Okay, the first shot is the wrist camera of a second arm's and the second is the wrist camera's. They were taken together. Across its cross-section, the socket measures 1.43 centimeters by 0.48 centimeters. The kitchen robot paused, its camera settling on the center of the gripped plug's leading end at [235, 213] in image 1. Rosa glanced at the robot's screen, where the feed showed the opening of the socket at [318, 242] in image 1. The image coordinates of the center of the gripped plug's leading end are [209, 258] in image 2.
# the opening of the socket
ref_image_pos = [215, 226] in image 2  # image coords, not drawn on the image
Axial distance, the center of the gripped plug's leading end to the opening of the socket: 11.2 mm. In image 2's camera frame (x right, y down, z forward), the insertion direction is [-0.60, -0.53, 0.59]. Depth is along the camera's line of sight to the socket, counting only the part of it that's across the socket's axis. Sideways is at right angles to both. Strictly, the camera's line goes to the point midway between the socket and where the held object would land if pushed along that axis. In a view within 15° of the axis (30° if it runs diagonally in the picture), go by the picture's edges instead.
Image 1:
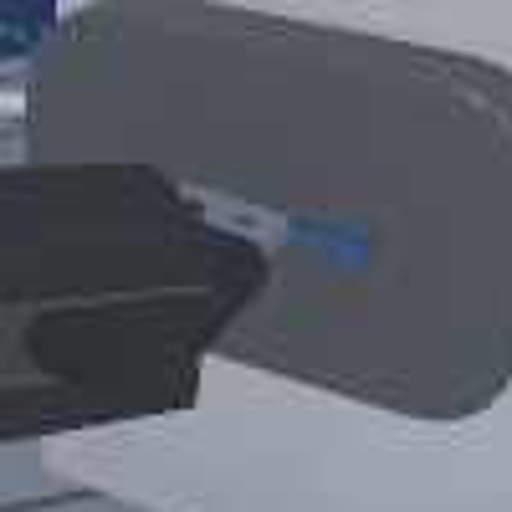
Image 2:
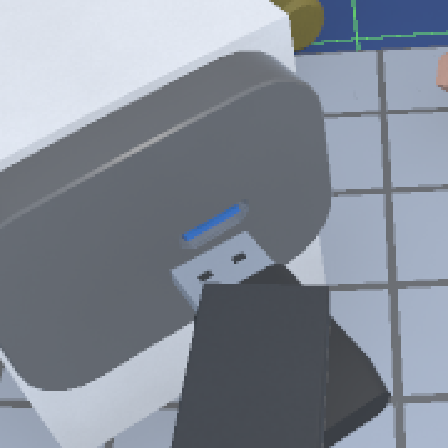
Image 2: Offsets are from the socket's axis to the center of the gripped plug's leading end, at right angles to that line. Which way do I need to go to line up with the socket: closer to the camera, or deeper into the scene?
Deeper into the scene.
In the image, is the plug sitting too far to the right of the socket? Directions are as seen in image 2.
No
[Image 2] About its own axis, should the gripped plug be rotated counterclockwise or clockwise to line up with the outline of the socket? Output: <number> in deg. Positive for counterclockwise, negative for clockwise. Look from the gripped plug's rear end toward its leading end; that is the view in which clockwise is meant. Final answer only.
4
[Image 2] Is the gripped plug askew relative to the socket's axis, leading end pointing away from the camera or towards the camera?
Towards
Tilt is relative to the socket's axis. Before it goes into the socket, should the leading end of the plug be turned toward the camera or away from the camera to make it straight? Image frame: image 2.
away
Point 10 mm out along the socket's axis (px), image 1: [286, 274]
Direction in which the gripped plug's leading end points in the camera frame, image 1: [0.57, -0.34, 0.75]
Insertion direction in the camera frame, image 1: [0.56, -0.28, 0.78]
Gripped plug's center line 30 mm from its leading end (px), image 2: [321, 392]
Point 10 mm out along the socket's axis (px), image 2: [245, 260]
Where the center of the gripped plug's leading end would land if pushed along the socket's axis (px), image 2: [175, 219]
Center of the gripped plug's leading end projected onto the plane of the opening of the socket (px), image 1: [273, 181]
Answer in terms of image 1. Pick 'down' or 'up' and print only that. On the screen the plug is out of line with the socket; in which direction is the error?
up
